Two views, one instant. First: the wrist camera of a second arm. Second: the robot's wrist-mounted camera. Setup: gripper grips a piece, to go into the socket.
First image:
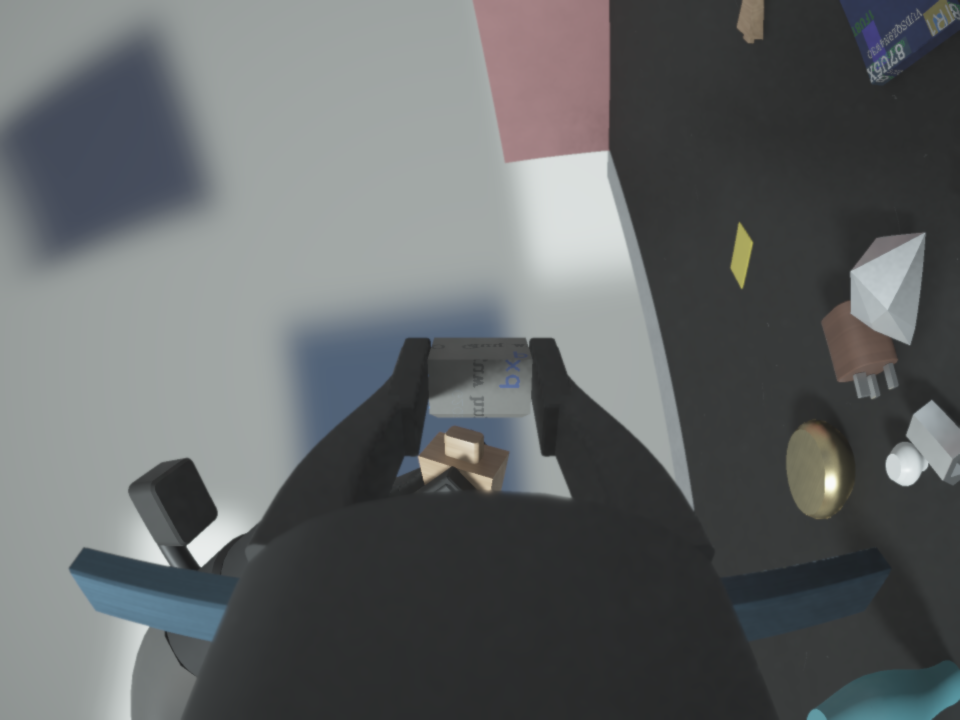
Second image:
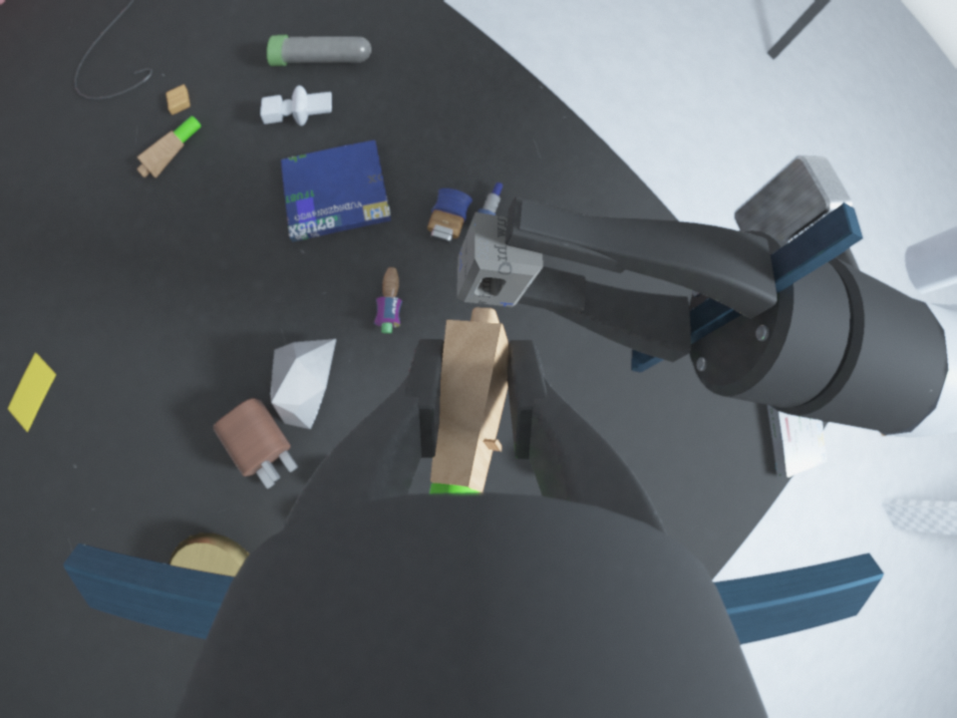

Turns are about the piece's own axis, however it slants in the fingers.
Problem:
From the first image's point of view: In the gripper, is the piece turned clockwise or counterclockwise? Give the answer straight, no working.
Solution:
Clockwise
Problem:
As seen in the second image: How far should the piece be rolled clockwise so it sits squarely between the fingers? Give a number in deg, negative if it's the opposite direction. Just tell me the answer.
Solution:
11
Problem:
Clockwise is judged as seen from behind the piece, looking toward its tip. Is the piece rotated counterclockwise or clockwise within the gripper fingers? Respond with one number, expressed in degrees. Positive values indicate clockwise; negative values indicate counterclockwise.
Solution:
-11
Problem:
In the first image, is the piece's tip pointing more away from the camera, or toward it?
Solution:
Toward
